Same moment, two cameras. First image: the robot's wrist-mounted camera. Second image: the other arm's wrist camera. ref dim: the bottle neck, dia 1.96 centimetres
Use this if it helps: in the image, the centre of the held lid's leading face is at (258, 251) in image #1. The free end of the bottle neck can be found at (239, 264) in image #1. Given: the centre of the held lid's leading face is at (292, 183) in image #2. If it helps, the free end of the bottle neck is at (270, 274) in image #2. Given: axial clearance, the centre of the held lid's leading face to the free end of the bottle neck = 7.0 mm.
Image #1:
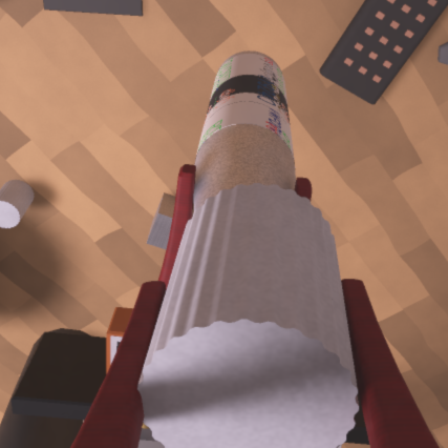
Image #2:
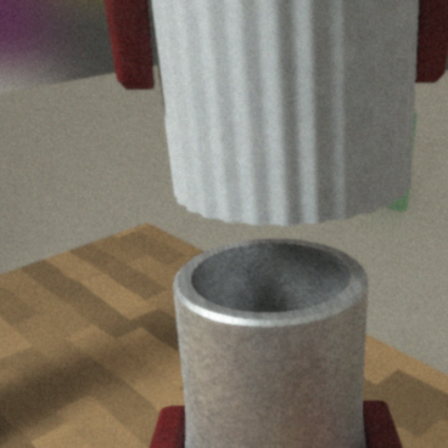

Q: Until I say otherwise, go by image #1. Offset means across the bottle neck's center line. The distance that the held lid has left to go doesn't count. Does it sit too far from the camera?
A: No.
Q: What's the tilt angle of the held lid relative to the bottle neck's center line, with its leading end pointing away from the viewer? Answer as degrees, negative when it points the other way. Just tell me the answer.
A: +1
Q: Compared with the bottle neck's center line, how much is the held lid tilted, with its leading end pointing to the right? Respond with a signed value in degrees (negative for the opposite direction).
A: +2
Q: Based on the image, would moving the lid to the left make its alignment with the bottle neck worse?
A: No
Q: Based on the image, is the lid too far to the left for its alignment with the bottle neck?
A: No
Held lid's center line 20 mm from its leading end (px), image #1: (252, 335)
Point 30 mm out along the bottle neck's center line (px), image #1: (231, 394)
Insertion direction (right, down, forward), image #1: [0.00, -0.47, 0.88]
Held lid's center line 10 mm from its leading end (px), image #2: (287, 86)
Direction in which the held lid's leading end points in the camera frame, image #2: [0.05, 0.89, 0.45]
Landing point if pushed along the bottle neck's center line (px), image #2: (292, 243)
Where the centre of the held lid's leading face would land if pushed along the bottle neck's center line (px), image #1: (258, 229)
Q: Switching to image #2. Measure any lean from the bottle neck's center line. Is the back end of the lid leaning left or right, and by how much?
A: Left, 2°
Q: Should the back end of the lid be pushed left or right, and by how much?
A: Right, 2°
